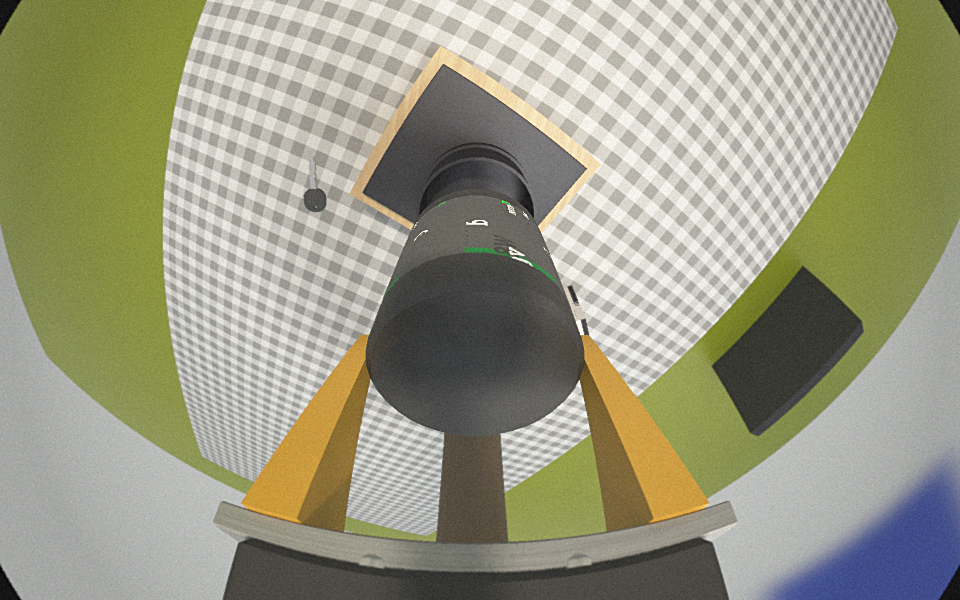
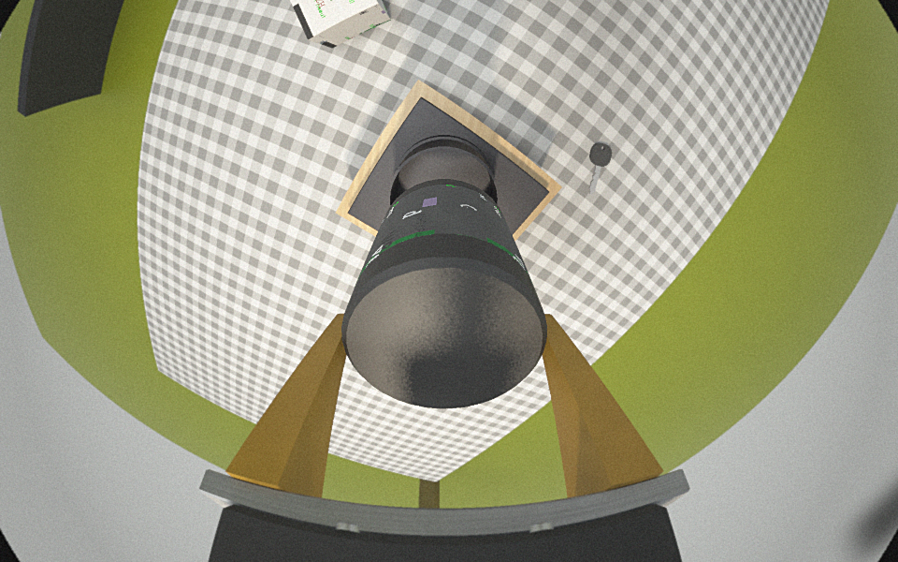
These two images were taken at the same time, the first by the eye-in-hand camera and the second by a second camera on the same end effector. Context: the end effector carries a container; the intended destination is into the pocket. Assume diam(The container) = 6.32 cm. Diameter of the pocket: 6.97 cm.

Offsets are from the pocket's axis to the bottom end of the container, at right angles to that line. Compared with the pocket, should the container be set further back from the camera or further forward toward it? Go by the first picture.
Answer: Further back
